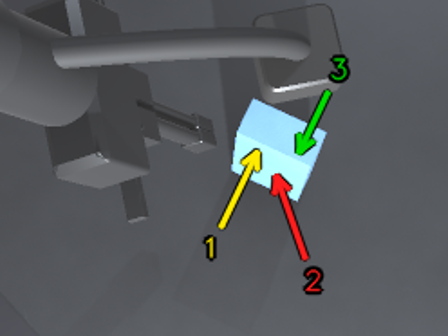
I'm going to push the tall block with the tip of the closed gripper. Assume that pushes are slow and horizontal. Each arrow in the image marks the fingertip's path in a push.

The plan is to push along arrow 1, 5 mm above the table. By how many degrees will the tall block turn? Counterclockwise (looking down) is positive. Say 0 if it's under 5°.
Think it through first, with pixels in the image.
The push goes from (221, 226) to (257, 152).
In the image, it goes mostly up.
The center of mass is at (276, 152). Projected to the push's height, it's at (272, 169).
The push's line passes left of the center of mass.
Pushing up, left of the center of mass, turns it clockwise.
Answer: -47
